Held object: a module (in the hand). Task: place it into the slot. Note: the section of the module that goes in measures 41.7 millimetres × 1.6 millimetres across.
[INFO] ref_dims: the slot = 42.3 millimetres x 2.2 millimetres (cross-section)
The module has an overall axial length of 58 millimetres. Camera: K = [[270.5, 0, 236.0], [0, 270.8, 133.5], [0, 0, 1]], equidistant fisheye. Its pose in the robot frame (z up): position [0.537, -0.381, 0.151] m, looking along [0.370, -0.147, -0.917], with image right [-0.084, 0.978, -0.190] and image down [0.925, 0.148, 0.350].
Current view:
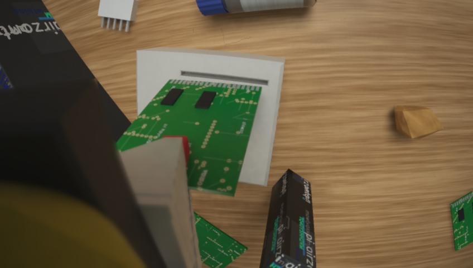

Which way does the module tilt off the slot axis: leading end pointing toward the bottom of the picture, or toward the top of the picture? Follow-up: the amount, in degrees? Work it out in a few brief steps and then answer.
Leading end at (214, 83)
30 mm back along its center line: (191, 123)
If it were straight, that would be at (189, 100)
The difference has a component of 24.2 px toward the bottom of the picture
At about 2.85 px/mm, that's 24.2 / 2.85 = 8.5 mm
Its rear end leans asin(8.5 / 30) = 16° that way, so its leading end points toward the top of the picture
=> 16 deg up

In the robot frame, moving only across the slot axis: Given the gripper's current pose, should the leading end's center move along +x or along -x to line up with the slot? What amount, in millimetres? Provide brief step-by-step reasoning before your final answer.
Move right ≈ 1.3 mm, along [-0.09, 1.00, 0.00]
Move toward the bottom of the picture ≈ -1.1 mm, along [1.00, 0.09, 0.00]
x: 1.3 × -0.09 + -1.1 × 1.0 = -1.2 mm
=> 1.2 mm -x

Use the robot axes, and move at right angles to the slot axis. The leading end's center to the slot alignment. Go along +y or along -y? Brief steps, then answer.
Move right ≈ 1.3 mm, along [-0.09, 1.00, 0.00]
Move toward the bottom of the picture ≈ -1.1 mm, along [1.00, 0.09, 0.00]
y: 1.3 × 1.0 + -1.1 × 0.09 = 1.2 mm
=> +y

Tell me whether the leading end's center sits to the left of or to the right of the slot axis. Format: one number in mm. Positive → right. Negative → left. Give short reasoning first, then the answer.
Leading end at (214, 83), slot at (222, 77)
Gap along the axis ≈ 10.0 mm
Pushed straight in, it lands at (219, 80)
Its miss has a component of 2.8 px left
Scale that way ≈ 2.08 px/mm
Offset = 2.8 / 2.08 = 1.3 mm
=> -1.3

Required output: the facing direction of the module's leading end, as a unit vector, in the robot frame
[-0.28, -0.01, -0.96]

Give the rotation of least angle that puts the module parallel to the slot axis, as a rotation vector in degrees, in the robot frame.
[1, -16, 0]

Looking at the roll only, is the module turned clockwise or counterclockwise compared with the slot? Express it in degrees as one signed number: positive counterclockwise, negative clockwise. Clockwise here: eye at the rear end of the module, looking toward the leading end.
+2

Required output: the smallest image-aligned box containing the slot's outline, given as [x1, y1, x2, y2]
[180, 71, 268, 85]

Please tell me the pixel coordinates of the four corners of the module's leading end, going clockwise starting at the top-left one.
(170, 79), (261, 86), (261, 89), (170, 82)

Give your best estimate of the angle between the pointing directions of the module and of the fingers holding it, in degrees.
11

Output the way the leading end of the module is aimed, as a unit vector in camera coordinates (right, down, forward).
[0.20, -0.60, 0.78]

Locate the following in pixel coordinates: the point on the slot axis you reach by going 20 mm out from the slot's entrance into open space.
(210, 85)

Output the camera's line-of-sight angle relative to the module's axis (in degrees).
31

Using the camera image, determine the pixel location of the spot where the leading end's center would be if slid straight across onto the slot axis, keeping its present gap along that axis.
(217, 81)

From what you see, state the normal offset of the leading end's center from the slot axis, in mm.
1.7
